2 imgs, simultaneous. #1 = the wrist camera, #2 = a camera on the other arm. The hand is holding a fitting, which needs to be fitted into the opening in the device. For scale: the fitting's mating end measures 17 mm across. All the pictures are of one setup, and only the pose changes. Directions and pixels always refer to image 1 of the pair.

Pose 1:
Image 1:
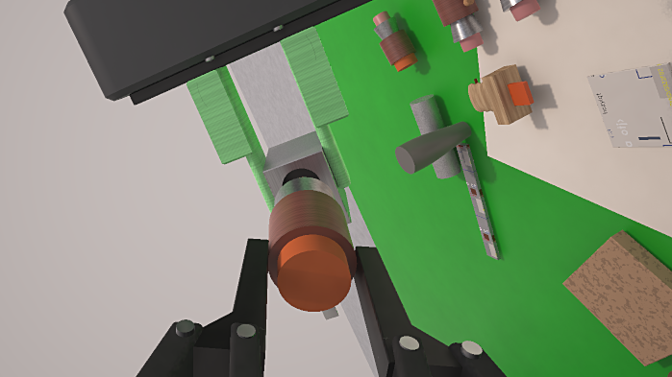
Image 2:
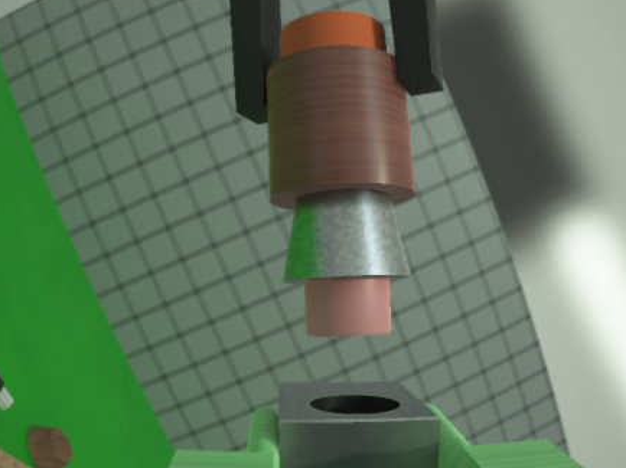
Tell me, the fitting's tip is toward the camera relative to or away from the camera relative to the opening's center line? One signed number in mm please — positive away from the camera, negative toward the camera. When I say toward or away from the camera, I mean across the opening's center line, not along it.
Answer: -3
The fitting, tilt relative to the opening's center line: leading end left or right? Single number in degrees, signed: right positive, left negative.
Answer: -4
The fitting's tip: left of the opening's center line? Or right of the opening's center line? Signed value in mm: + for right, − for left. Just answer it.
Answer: 1
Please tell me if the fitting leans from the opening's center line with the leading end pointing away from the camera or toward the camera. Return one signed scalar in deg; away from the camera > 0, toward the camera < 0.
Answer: -3
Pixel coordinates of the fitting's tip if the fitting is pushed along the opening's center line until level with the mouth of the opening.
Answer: x=303, y=181
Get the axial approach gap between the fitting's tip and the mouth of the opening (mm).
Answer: 15 mm

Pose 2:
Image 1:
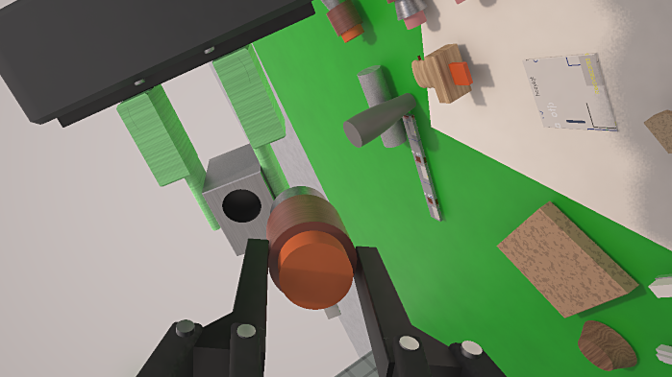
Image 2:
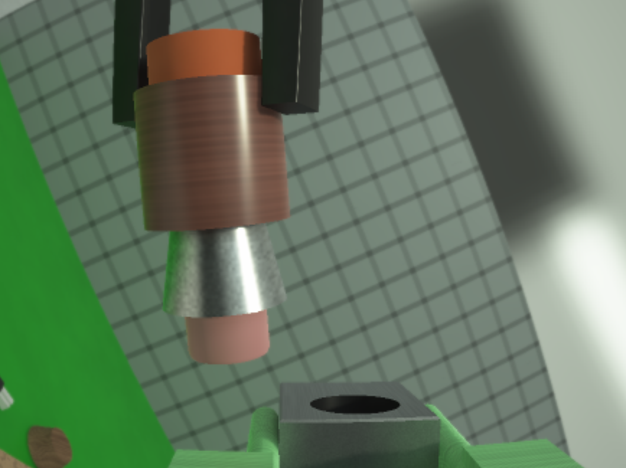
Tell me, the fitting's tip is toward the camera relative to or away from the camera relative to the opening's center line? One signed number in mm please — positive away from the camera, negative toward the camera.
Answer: -5
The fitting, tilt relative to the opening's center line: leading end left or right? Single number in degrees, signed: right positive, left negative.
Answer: -1
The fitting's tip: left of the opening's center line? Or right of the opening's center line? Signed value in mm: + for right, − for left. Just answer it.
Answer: 26
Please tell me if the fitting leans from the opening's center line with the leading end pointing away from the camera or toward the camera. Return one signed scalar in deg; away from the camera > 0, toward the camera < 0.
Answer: 11
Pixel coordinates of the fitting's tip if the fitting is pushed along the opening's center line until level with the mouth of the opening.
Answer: x=296, y=194
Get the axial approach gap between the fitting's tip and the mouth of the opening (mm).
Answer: 10 mm

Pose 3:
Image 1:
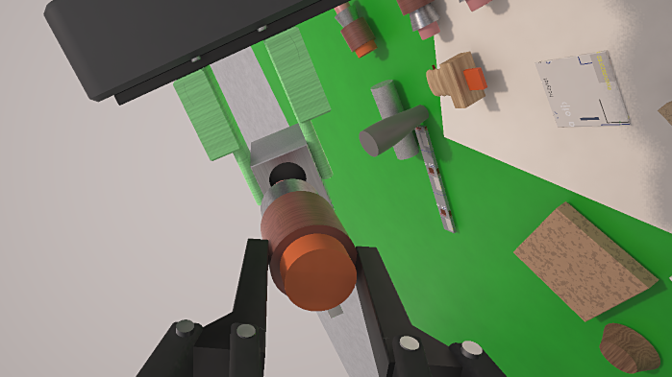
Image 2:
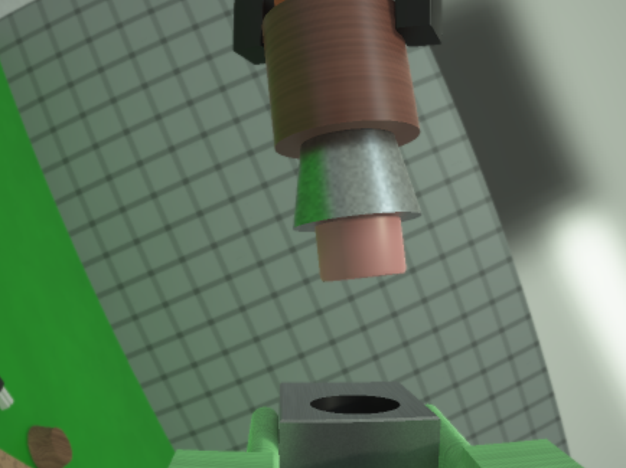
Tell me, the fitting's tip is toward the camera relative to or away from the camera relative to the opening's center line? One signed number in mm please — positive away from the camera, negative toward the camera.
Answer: -3
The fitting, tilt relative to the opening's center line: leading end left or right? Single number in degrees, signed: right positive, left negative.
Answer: -6
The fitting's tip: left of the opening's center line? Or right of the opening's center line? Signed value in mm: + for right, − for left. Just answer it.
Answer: -2
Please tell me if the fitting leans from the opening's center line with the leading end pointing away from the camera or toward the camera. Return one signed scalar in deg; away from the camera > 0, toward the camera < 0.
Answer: 0
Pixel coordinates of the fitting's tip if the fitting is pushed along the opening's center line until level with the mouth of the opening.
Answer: x=283, y=173
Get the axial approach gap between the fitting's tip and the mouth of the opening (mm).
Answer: 26 mm

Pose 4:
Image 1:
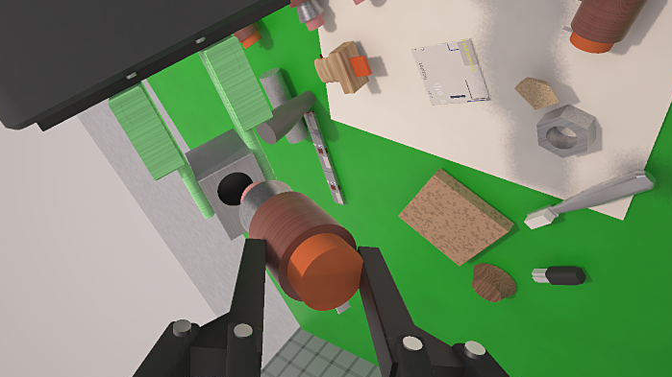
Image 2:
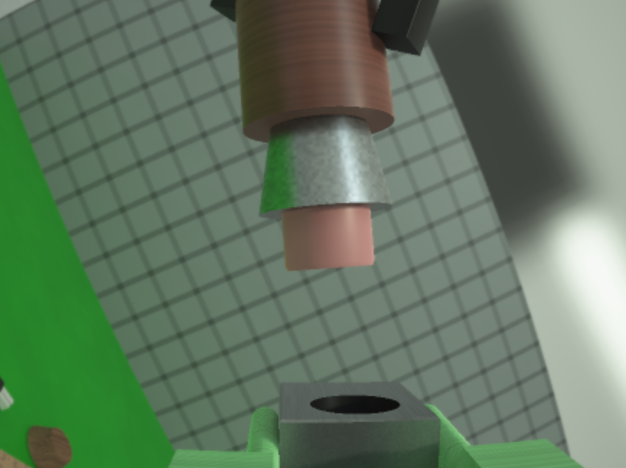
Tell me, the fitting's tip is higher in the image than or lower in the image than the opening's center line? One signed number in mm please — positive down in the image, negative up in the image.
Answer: -9
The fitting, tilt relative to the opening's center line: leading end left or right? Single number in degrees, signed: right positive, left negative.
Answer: -4
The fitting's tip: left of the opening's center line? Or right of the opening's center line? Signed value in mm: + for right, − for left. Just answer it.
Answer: 3
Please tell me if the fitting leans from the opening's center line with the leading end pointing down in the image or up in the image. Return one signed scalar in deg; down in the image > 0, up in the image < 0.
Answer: 2
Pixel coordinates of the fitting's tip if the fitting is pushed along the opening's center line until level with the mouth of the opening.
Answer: x=241, y=172
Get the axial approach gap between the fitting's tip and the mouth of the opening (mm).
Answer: 28 mm

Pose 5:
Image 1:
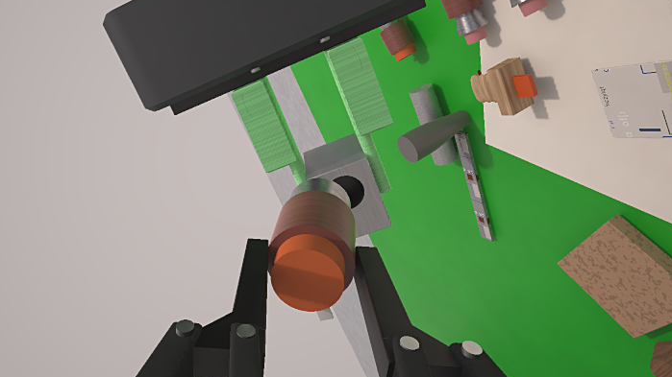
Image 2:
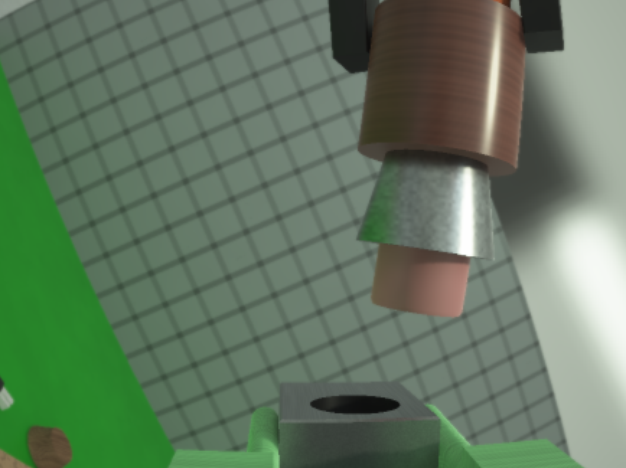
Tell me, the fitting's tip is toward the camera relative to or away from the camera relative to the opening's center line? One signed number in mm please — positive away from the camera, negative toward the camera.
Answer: -12
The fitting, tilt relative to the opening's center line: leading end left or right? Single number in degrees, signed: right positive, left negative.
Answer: 9
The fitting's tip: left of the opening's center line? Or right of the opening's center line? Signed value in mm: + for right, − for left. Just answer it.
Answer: -11
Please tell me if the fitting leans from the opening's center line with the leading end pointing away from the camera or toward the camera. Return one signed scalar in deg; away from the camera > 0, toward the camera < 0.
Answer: 3
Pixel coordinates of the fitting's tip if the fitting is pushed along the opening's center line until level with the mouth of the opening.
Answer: x=317, y=176
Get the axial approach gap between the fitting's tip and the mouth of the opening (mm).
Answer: 20 mm

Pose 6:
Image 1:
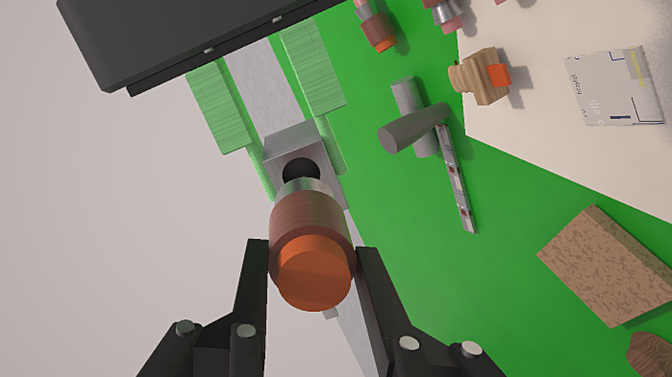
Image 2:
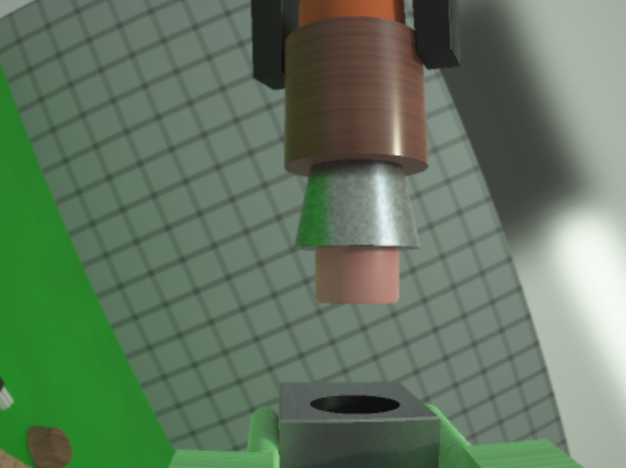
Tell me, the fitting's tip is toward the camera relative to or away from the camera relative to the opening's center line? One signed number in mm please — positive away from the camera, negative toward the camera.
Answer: 0
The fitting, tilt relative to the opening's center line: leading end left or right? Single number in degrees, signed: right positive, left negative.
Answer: 0
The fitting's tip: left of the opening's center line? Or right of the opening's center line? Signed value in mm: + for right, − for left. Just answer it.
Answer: 0
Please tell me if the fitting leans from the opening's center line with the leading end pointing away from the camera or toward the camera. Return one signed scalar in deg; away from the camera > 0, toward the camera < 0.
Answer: 0
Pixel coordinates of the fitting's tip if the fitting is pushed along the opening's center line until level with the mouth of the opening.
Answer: x=301, y=175
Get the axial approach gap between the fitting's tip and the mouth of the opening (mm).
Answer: 21 mm
